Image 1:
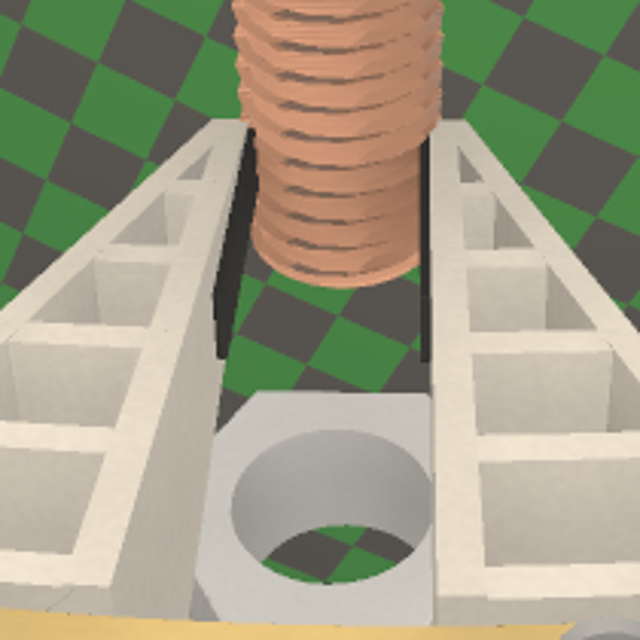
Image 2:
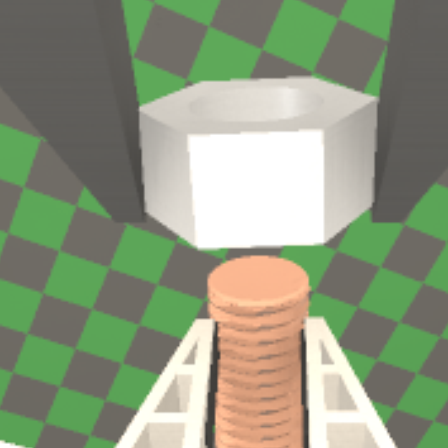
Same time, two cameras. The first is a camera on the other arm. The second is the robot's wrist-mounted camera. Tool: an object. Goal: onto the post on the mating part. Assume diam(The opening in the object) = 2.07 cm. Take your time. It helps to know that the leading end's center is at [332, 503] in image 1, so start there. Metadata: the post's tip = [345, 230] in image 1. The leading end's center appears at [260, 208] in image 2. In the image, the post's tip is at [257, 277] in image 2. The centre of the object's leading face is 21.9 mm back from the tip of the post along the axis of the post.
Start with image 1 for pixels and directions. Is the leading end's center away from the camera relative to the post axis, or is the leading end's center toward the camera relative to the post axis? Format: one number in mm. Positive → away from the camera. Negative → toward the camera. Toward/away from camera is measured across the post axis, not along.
-17.9
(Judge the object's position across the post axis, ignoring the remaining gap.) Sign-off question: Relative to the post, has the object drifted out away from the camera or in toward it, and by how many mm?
In toward the camera, 17.9 mm
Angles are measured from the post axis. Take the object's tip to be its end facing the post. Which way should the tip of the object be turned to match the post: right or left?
Right
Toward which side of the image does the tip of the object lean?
Left
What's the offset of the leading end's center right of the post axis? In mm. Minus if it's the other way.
-2.5
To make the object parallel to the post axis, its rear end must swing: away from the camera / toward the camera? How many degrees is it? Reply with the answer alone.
Toward, 3°
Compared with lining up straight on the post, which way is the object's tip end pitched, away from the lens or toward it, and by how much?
Toward the lens, 3°
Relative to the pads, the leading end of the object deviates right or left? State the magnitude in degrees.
Left, 3°
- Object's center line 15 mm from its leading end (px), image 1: [341, 587]
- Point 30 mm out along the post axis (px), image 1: [352, 433]
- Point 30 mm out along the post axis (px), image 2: [254, 123]
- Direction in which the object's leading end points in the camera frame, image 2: [0.04, 0.89, 0.46]
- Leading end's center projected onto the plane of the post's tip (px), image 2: [263, 326]
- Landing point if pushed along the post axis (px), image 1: [324, 349]
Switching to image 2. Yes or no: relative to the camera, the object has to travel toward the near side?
No
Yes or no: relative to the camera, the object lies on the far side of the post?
No
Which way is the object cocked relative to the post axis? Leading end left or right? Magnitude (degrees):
Right, 1°
